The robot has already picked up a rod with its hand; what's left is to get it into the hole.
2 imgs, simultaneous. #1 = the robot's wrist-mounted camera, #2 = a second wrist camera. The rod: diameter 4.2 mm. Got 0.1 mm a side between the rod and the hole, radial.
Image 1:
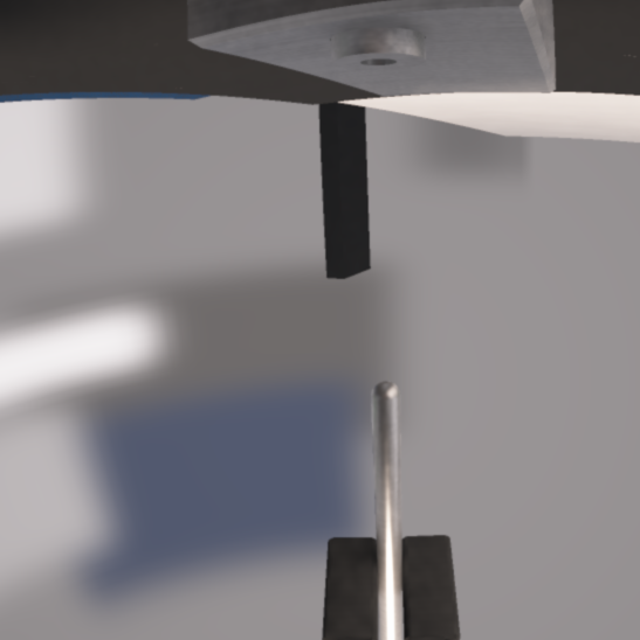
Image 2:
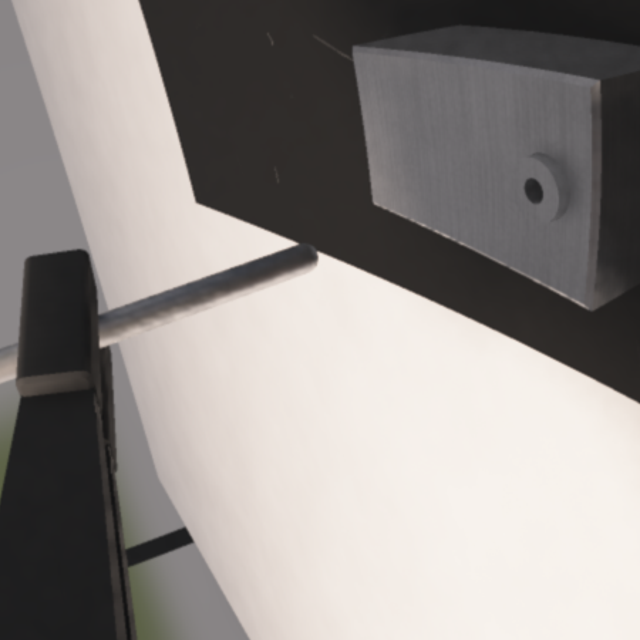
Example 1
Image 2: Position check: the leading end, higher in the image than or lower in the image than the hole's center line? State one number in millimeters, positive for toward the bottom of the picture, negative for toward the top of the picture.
-2.4

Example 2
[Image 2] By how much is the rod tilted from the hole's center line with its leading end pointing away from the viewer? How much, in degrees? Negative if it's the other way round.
0

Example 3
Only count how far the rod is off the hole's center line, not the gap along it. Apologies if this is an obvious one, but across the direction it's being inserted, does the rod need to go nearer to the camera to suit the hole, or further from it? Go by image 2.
nearer

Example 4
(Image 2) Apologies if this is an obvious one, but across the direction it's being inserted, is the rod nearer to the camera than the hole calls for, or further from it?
further
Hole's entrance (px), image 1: [378, 62]
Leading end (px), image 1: [385, 382]
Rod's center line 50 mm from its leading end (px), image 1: [391, 628]
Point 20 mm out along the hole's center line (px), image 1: [383, 223]
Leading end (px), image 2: [316, 254]
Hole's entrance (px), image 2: [533, 191]
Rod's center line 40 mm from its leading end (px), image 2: [38, 352]
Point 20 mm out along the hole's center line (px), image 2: [448, 223]
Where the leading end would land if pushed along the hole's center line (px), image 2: [522, 179]
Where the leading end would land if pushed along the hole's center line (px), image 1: [376, 66]
